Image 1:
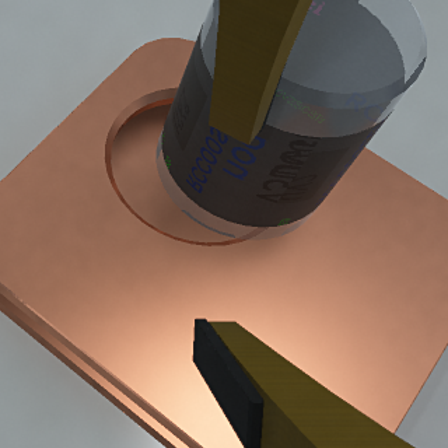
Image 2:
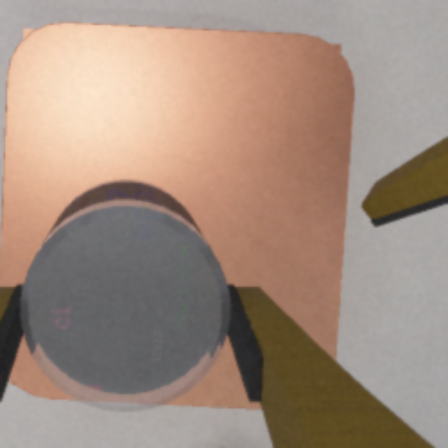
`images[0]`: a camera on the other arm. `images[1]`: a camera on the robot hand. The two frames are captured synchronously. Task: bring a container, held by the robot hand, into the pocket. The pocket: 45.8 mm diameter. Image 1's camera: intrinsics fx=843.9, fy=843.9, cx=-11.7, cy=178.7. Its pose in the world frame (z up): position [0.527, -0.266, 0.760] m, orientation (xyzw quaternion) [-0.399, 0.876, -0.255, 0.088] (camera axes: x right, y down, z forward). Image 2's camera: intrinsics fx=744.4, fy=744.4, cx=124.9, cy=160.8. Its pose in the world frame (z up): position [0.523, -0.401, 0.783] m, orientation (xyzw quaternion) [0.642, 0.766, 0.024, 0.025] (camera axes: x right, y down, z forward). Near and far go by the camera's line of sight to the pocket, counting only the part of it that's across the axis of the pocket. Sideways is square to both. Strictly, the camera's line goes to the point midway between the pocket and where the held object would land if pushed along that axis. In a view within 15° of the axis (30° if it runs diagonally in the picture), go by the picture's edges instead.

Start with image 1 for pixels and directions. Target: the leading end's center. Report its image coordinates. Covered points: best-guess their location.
(236, 169)
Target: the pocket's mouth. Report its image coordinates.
(197, 162)
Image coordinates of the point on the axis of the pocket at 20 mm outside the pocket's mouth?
(218, 118)
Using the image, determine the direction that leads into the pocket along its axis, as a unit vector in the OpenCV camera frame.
[-0.05, 0.52, 0.85]
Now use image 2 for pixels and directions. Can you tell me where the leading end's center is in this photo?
(125, 254)
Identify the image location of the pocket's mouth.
(124, 284)
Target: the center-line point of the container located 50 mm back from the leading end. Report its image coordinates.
(125, 302)
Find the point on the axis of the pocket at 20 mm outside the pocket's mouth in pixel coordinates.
(123, 302)
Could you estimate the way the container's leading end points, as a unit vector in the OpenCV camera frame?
[0.00, -0.07, 1.00]
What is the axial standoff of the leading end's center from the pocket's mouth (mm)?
6.9 mm
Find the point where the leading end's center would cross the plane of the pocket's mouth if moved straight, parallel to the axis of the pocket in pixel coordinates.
(125, 250)
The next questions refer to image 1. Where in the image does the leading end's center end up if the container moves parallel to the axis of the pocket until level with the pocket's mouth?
(229, 183)
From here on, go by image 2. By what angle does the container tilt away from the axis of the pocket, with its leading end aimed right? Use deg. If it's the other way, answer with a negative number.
-0.4
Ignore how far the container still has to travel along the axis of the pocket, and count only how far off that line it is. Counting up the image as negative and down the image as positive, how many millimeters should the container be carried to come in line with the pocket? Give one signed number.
+9.8 mm
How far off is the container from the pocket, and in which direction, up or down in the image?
9.8 mm up
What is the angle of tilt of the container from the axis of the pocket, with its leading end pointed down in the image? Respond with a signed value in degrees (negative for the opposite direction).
-0.2
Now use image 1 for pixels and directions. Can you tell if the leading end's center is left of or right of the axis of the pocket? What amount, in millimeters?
Right, 9.7 mm
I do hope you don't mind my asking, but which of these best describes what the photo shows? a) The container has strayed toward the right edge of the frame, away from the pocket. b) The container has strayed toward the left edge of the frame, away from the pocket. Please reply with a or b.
a
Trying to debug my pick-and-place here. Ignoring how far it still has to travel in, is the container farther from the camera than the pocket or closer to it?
Closer
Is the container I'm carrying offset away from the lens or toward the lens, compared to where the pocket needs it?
It's offset toward the lens.
